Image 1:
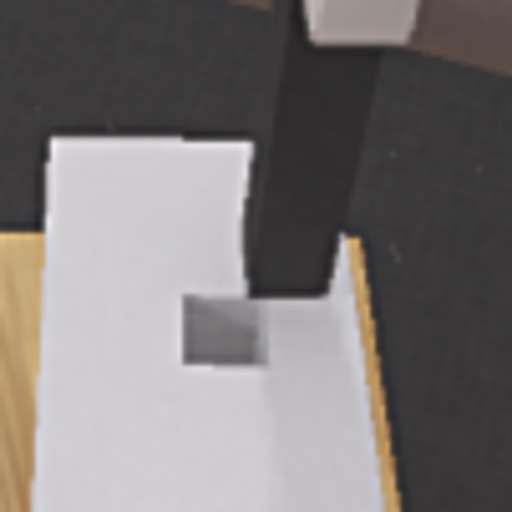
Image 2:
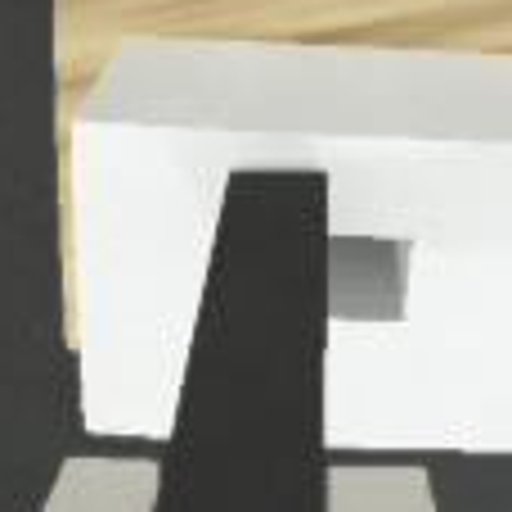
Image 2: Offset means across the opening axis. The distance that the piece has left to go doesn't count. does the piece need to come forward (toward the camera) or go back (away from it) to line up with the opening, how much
back, 12.2 mm

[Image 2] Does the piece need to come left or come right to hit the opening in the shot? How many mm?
Right, 13.2 mm

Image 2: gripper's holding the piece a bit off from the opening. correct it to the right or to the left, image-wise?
to the right

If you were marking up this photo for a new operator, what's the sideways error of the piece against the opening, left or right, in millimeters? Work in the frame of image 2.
Left, 13.2 mm
